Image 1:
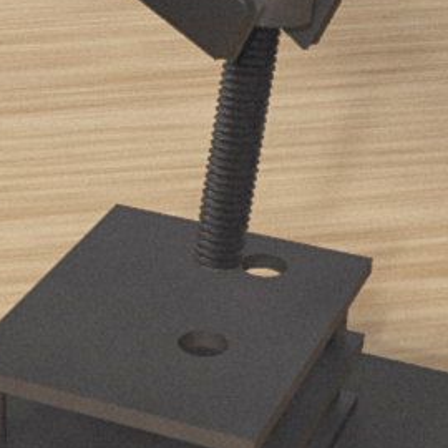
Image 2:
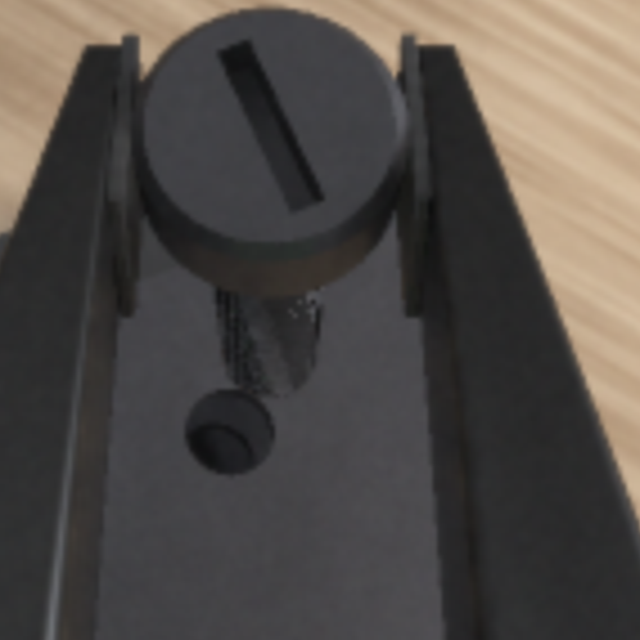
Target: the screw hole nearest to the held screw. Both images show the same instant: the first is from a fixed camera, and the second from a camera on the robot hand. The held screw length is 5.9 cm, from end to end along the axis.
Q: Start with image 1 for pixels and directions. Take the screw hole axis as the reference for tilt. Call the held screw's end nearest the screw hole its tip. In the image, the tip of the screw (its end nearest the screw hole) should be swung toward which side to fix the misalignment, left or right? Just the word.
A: right
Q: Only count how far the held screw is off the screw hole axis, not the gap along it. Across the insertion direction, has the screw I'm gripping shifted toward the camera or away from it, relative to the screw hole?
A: It has shifted toward the camera.
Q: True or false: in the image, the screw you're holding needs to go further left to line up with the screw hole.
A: True
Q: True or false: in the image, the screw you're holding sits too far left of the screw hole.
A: False
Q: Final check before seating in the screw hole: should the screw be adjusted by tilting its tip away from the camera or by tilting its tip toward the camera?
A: It should be adjusted by tilting its tip 5° away from the camera.
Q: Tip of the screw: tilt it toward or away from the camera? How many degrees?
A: Away, 5°
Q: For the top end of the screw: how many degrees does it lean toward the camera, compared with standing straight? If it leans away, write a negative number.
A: -5°
